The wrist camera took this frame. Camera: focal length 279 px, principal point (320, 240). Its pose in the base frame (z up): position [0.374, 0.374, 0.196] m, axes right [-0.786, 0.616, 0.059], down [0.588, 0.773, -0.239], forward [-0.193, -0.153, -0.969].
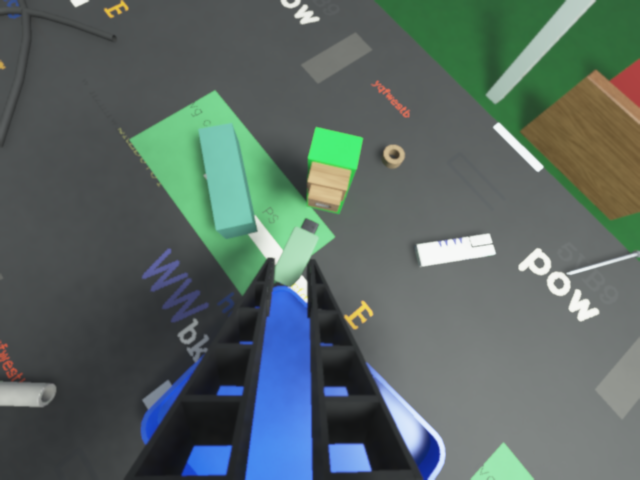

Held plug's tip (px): (312, 221)
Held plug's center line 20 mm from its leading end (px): (296, 255)
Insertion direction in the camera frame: [0.21, -0.95, 0.25]
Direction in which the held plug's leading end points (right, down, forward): [0.41, -0.88, 0.24]
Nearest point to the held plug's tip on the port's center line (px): (318, 223)
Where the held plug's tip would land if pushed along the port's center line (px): (316, 202)
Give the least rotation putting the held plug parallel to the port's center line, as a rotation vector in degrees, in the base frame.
[0, 0, 12]
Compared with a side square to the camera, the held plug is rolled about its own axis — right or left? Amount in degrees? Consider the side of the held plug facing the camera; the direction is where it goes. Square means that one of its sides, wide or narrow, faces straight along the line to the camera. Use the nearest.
Hard to tell from this view: probably between 17.0° left and 13.0° right. A closer look or another angle would help.
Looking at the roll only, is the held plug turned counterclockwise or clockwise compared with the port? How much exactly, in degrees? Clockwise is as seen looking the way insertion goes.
Unclear from this view: probably between 23.0° clockwise and 7.0° counterclockwise. A closer look or another angle would help.
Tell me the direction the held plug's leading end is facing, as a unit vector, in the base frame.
[-0.88, -0.47, 0.00]
